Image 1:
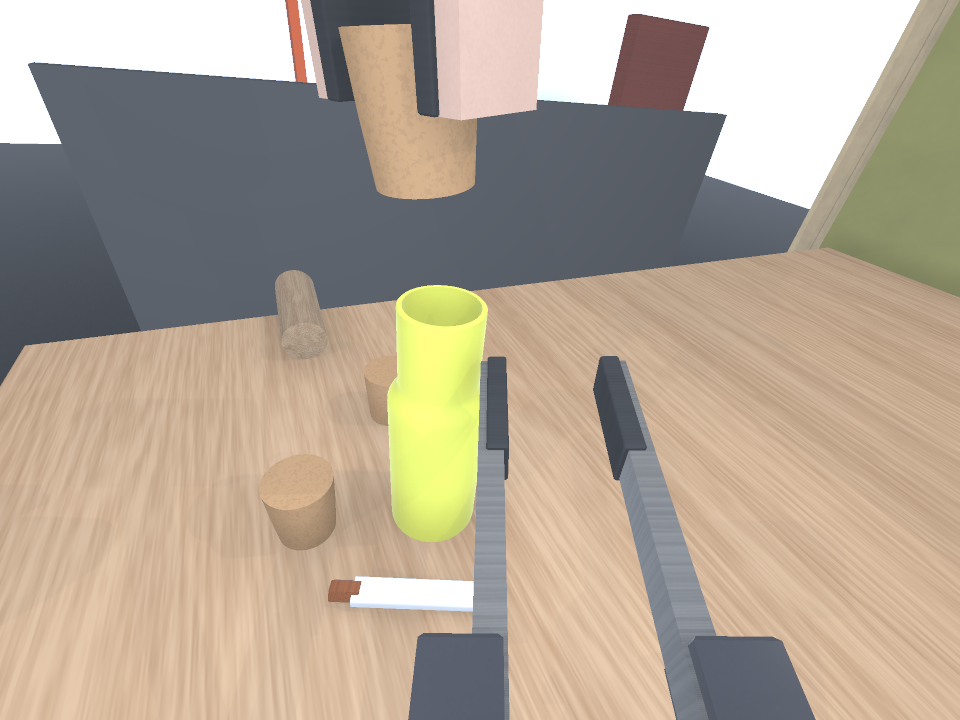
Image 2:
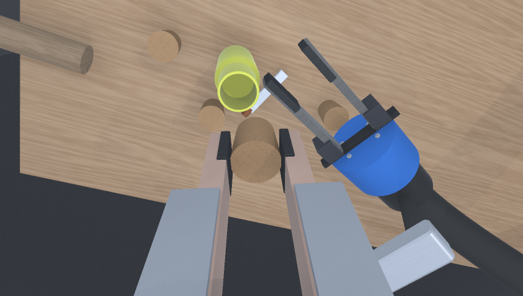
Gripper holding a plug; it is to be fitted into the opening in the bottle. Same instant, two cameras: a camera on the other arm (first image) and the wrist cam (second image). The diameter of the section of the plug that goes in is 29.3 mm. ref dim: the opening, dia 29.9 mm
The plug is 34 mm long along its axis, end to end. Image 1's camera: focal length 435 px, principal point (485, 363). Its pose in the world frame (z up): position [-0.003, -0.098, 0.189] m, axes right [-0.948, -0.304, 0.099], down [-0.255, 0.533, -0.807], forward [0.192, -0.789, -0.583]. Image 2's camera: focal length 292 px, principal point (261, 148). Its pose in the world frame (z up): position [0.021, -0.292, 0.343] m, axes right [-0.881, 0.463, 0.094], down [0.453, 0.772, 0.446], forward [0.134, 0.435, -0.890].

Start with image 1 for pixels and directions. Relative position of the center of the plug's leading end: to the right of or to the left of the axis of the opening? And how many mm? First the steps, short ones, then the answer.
Leading end at (426, 184), opening at (442, 305)
Gap along the axis ≈ 47.0 mm
Pushed straight in, it lands at (423, 330)
Its miss has a component of 18.3 px left
Scale that way ≈ 2.85 px/mm
Offset = 18.3 / 2.85 = 6.4 mm
Final answer: left, 6.4 mm
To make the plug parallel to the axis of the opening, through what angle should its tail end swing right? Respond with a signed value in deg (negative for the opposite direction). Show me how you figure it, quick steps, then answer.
Leading end at (426, 184)
30 mm back along its center line: (411, 48)
If it were straight, that would be at (428, 48)
The difference has a component of 16.8 px left
At about 4.4 px/mm, that's 16.8 / 4.4 = 3.8 mm
Its tail end leans asin(3.8 / 30) = 7° that way, so its leading end points right
Final answer: 7
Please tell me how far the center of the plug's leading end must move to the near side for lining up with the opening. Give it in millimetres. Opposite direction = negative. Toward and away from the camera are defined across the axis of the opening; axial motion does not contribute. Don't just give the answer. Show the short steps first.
Image 1: leading end at (426, 184), opening at (442, 305)
Image 2: leading end at (255, 134), opening at (238, 92)
Let g be the gap along the axis, d the offset away from image 1's camera, and s the offset to the right in image 1
s ≈ -6.4 mm
In image 1 it looks 32.4 mm out along the axis: 0.88 g + 0.48 d + 0.01 s = 32.4
In image 2 it looks 29.4 mm out along the axis: 0.27 g - 0.65 d - 0.71 s = 29.4
Solving: g = 47.1 mm, d = -18.7 mm
Final answer: -18.7
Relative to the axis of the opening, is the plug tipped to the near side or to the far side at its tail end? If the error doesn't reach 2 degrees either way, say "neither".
neither
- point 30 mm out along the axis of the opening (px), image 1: (446, 225)
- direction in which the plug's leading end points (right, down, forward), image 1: [0.03, 0.79, 0.61]
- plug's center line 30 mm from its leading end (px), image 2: (255, 158)
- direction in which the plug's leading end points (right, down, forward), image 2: [-0.03, -0.54, 0.84]
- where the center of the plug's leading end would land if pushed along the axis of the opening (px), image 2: (251, 111)
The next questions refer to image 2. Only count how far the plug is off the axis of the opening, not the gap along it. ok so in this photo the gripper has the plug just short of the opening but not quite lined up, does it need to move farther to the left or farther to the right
farther to the left
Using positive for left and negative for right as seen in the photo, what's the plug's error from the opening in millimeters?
-8.1 mm
